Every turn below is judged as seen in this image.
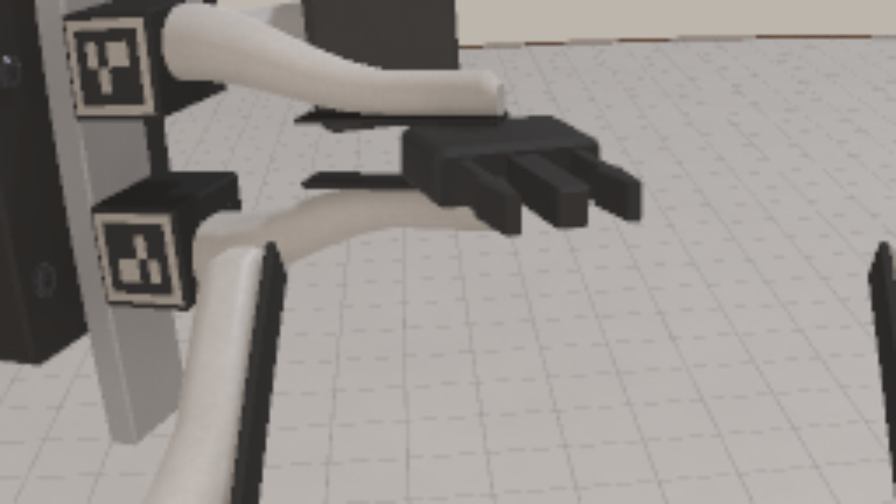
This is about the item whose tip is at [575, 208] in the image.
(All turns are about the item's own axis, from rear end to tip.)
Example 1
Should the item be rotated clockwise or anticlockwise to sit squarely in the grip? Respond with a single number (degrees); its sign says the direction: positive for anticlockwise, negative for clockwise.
4.0

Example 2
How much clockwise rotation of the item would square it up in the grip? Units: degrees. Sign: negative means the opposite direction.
-4.0

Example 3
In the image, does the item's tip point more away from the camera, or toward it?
Toward
